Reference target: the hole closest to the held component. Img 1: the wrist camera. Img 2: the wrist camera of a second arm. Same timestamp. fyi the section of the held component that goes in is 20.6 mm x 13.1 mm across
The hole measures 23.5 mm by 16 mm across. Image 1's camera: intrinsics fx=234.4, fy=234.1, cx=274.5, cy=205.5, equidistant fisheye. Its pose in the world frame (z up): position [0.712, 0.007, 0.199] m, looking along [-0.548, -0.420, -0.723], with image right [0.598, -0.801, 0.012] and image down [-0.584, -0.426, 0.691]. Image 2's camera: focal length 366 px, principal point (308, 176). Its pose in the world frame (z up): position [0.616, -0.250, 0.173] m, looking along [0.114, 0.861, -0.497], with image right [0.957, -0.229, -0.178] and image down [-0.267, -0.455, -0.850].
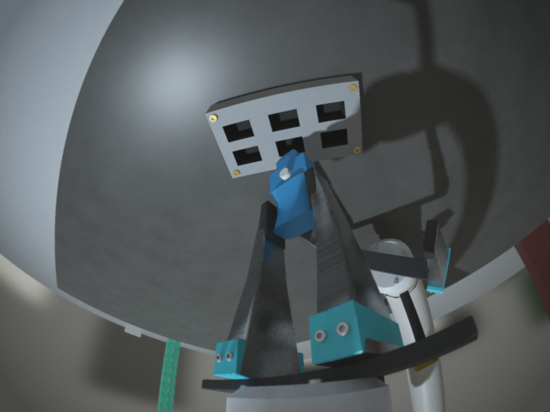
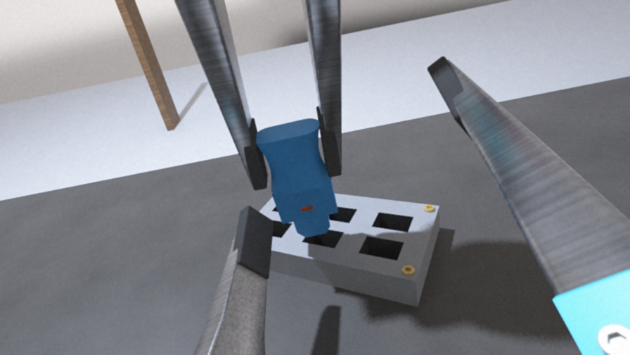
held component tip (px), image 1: (290, 156)
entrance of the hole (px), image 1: (290, 146)
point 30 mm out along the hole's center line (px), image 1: (293, 165)
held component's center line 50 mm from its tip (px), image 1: (295, 199)
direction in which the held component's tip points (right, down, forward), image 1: [-0.03, -0.75, 0.66]
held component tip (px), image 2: (315, 230)
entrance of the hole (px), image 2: (322, 237)
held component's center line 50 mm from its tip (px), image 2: (296, 166)
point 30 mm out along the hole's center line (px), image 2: (315, 199)
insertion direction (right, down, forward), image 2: [0.18, 0.85, 0.50]
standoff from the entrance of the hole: 8.4 mm
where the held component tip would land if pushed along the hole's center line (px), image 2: (317, 240)
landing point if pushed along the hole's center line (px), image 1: (289, 151)
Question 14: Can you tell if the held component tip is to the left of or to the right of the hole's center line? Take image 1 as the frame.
left
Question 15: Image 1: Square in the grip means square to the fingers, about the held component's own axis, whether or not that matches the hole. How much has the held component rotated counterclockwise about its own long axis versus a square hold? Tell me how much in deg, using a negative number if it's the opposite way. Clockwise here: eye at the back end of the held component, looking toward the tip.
-2
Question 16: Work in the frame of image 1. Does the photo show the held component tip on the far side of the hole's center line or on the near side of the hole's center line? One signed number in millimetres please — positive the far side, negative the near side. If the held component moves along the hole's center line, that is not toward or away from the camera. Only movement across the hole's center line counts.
+4.4
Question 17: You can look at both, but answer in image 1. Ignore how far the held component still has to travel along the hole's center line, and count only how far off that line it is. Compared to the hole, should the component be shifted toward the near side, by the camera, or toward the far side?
Toward the near side, 4.4 mm.
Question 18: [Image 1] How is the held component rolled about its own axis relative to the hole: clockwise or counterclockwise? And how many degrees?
counterclockwise, 28 degrees
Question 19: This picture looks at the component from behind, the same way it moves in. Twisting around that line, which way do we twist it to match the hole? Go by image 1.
Clockwise.
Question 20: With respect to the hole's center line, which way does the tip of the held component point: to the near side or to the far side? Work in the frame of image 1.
near side
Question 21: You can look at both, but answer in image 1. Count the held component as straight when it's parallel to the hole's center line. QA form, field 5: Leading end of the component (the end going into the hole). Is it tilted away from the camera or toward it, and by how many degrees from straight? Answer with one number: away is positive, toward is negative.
-5°
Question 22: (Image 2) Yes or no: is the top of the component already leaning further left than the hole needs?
yes
